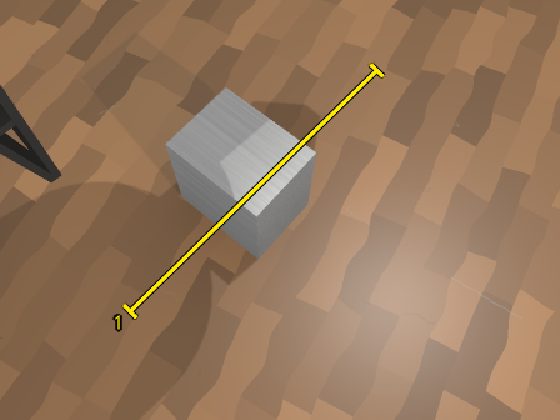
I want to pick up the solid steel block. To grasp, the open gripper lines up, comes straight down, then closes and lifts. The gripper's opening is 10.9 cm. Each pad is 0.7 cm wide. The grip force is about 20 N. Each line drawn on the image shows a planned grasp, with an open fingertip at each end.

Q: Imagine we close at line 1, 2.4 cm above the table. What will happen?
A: It's held firmly, and lifts cleanly.
